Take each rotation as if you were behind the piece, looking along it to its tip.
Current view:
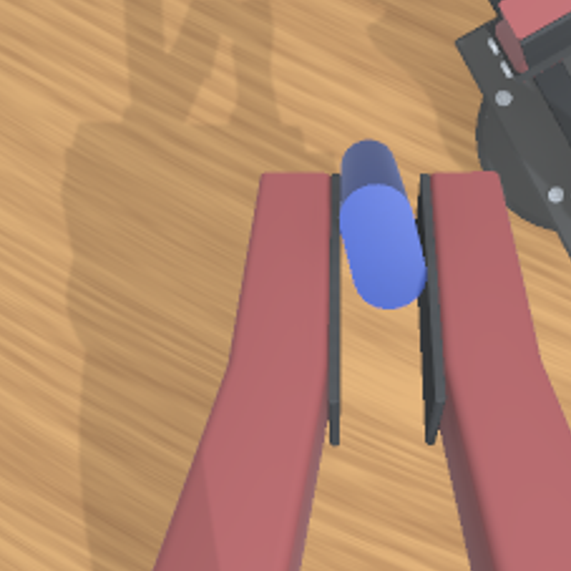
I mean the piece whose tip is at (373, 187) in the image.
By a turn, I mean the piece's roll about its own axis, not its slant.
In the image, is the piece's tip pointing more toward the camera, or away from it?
away
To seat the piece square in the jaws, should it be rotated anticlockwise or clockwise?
clockwise
